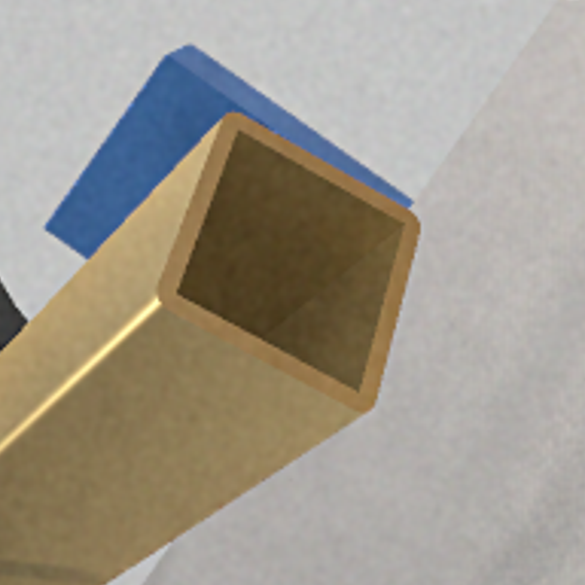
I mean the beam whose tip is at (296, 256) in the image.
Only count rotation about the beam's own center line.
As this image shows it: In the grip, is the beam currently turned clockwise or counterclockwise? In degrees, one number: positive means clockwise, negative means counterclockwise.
-14.6
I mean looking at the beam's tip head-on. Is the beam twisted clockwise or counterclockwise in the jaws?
Counterclockwise
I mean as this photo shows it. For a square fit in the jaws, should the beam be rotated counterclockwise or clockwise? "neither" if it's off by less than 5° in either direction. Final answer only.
Clockwise
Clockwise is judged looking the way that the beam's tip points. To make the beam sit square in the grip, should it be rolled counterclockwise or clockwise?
Counterclockwise
